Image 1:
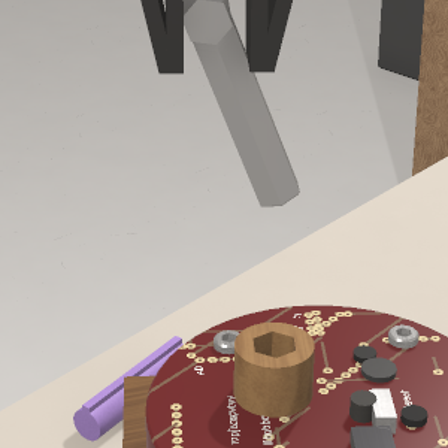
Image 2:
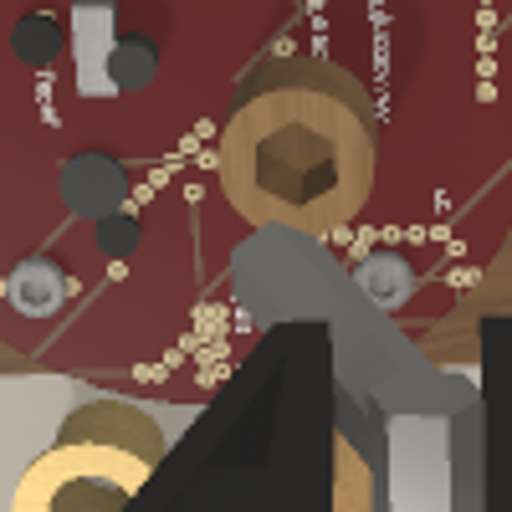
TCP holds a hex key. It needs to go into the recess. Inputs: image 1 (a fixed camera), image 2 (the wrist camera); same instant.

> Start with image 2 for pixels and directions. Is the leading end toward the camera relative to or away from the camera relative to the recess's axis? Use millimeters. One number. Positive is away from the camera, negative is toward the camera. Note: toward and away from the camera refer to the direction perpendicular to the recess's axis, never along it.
-3

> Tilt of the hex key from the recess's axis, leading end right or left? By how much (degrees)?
left, 20.5 degrees

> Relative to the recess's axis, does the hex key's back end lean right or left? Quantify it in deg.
right, 20.5 degrees

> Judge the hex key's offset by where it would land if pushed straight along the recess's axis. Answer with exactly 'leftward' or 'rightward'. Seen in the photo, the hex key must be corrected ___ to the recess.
rightward

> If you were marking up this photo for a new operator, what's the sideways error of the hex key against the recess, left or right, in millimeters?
Left, 1 mm

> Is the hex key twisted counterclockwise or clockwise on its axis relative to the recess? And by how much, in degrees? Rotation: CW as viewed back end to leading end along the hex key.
counterclockwise, 0.2 degrees

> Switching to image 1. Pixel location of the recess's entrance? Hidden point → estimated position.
(274, 344)

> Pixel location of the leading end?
(280, 196)

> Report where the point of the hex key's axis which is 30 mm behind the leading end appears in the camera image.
(219, 47)

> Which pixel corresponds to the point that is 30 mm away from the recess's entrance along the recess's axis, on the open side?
(277, 203)

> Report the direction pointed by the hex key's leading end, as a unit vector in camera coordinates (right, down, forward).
[0.34, 0.84, 0.43]

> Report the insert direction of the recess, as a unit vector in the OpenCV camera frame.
[-0.02, 0.90, 0.44]

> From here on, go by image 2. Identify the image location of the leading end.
(272, 264)

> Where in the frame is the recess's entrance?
(296, 164)

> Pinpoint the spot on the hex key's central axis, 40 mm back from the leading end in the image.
(446, 468)

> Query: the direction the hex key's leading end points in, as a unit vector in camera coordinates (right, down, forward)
[-0.37, -0.41, 0.83]

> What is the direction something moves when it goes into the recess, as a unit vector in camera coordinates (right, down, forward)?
[-0.02, -0.43, 0.90]

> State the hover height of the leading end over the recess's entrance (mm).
33 mm

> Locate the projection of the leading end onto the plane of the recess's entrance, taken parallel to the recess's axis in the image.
(293, 135)

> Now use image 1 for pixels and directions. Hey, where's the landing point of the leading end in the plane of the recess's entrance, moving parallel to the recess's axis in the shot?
(276, 353)
